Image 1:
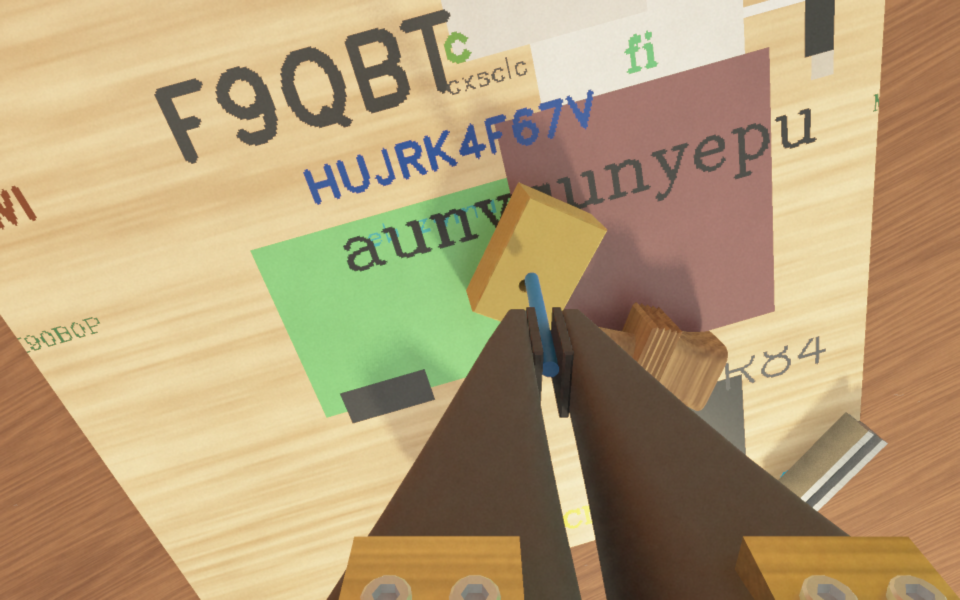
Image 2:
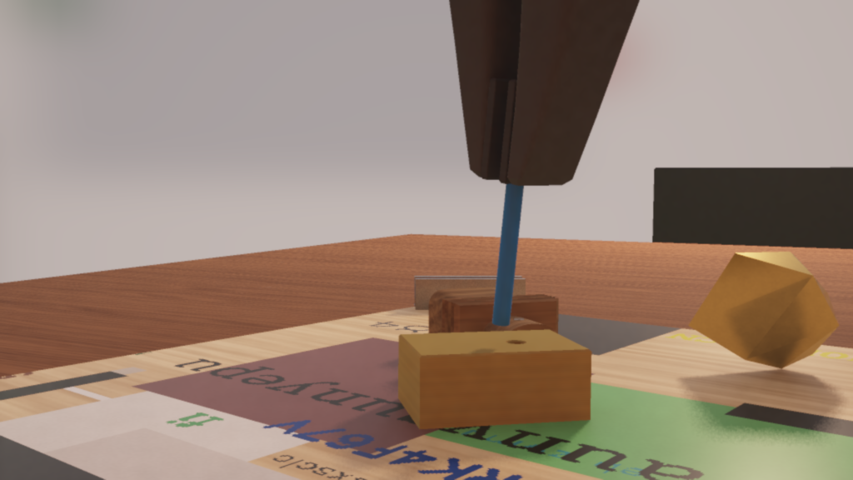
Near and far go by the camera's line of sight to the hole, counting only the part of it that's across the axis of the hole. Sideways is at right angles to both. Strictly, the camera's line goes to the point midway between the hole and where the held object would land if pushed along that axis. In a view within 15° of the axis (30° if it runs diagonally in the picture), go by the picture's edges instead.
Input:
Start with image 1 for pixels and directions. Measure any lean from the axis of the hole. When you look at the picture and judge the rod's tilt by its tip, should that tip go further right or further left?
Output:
The tip should go further left.
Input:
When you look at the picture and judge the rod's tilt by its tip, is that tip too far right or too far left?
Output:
The tip is too far right.
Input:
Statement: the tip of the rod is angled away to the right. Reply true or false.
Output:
true
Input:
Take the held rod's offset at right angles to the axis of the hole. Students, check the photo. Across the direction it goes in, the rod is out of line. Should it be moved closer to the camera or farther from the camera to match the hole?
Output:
Farther
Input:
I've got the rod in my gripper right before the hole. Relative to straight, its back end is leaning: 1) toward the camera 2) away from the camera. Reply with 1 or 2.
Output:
1
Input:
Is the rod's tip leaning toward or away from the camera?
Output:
It's leaning away from the camera.
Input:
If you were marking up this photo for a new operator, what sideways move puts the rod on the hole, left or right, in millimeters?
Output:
Left, 3 mm
